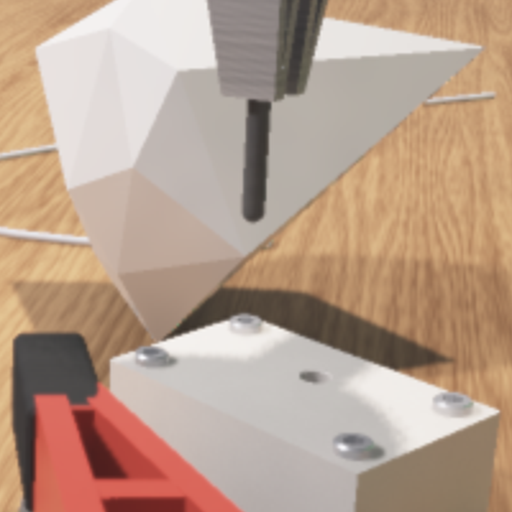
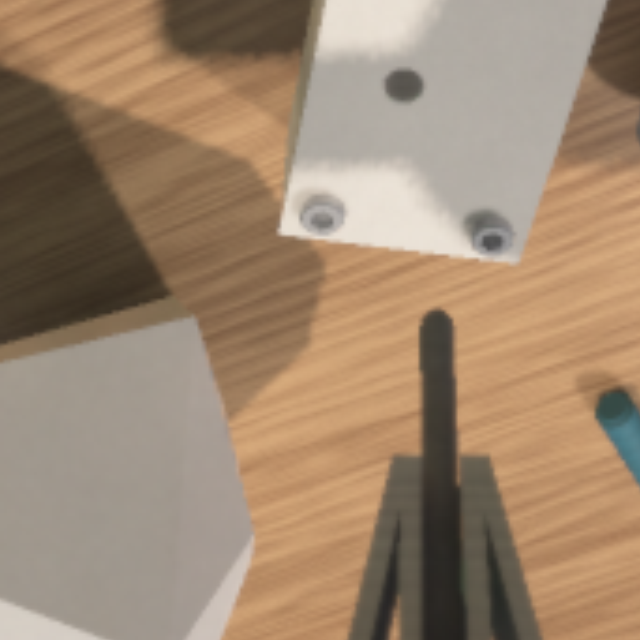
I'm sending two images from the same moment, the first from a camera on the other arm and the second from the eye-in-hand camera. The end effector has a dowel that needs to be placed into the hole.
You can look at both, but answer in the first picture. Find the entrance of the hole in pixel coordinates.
(315, 376)

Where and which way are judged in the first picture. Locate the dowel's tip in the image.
(252, 222)

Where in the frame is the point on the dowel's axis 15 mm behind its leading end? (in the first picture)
(257, 139)

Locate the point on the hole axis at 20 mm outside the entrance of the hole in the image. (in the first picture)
(323, 273)

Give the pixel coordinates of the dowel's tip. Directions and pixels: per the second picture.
(436, 313)

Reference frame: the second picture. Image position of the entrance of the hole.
(403, 86)

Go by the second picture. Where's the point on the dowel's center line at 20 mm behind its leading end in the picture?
(439, 465)

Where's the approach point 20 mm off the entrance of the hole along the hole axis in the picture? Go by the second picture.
(407, 189)

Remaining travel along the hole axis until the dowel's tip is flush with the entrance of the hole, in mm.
27.8 mm

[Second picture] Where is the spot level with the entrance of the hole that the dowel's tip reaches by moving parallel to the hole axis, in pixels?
(426, 157)

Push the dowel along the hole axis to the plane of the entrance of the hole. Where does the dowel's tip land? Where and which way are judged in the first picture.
(245, 364)

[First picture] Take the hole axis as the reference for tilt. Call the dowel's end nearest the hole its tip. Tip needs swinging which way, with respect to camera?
Away from the camera.

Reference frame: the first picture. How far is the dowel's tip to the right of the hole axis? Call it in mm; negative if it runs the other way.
-12.5

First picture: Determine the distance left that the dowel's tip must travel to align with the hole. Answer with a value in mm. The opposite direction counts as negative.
-12.5

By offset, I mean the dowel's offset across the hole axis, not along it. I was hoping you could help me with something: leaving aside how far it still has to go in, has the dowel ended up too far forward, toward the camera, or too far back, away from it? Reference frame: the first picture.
back

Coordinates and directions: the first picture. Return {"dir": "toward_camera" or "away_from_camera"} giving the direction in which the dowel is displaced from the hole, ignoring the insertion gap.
{"dir": "away_from_camera"}
